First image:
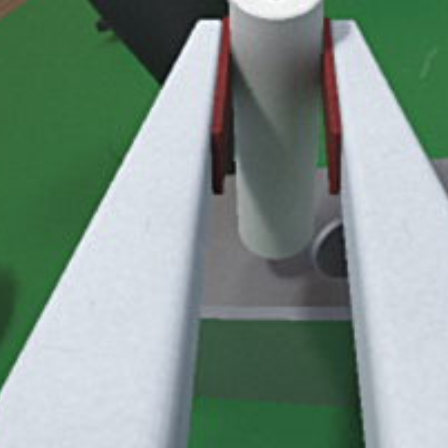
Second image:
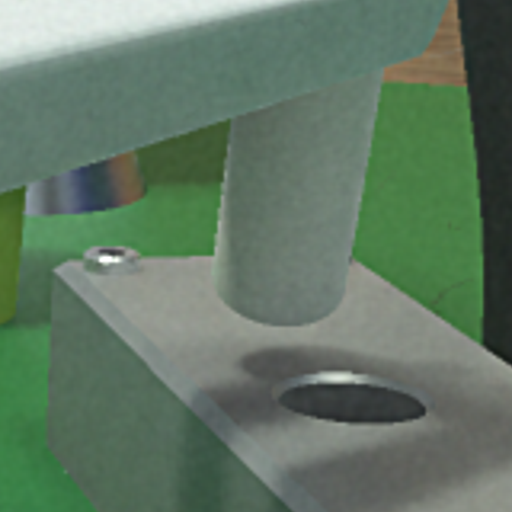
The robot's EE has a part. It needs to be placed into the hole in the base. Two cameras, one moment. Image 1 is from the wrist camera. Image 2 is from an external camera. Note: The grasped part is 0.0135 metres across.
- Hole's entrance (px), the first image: (351, 242)
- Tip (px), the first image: (276, 224)
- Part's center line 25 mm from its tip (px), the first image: (276, 132)
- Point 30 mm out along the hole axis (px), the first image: (285, 110)
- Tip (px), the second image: (278, 279)
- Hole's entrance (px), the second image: (352, 397)
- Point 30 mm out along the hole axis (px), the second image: (372, 98)
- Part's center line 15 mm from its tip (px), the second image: (295, 167)
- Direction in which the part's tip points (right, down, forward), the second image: [-0.07, 0.77, 0.63]
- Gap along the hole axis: 9.6 mm
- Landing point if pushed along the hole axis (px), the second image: (273, 371)
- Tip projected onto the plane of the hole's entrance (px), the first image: (297, 264)
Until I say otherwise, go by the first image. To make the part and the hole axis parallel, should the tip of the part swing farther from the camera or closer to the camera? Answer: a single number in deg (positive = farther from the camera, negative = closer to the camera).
-23
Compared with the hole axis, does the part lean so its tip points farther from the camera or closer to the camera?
Farther
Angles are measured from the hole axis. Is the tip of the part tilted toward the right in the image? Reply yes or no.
no
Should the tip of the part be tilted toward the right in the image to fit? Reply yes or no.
yes
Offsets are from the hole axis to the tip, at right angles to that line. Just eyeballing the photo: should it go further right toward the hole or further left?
It should go further right.
